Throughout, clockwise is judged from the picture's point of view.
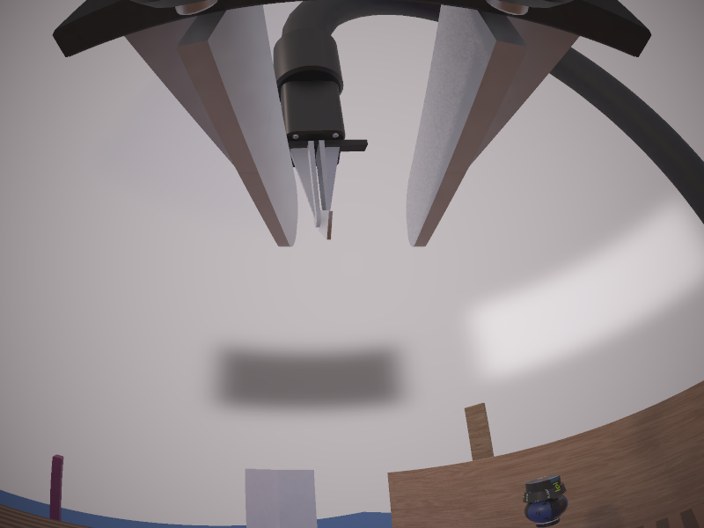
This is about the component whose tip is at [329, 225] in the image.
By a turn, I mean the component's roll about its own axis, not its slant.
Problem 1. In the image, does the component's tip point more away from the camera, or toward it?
Toward

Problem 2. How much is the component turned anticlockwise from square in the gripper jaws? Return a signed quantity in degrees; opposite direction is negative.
-7
